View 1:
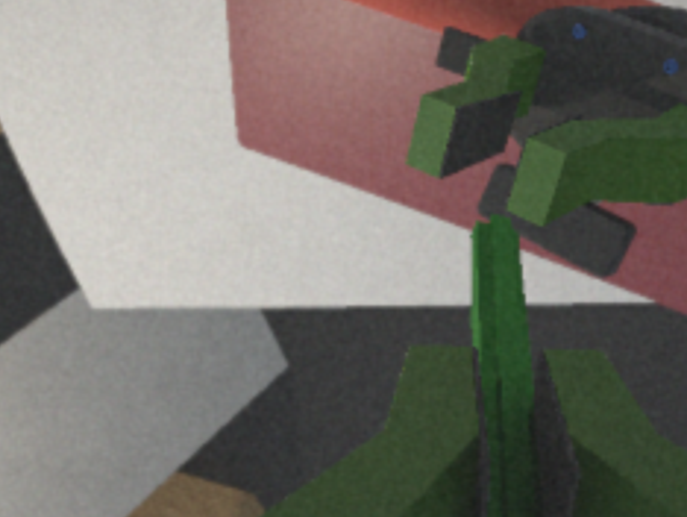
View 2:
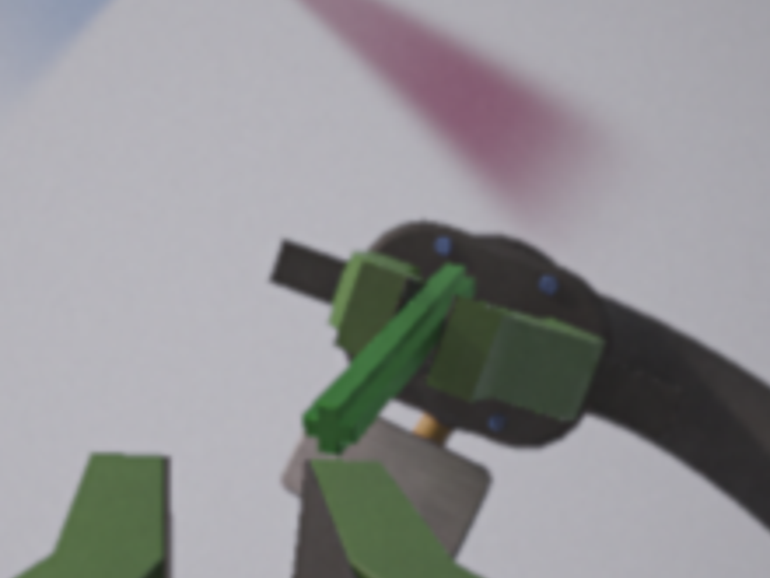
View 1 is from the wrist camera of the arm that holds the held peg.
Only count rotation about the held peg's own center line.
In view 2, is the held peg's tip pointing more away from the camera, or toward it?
Toward
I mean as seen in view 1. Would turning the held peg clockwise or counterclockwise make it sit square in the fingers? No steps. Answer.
Counterclockwise
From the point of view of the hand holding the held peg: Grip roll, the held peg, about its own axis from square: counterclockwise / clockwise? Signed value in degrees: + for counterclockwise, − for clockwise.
-14.5
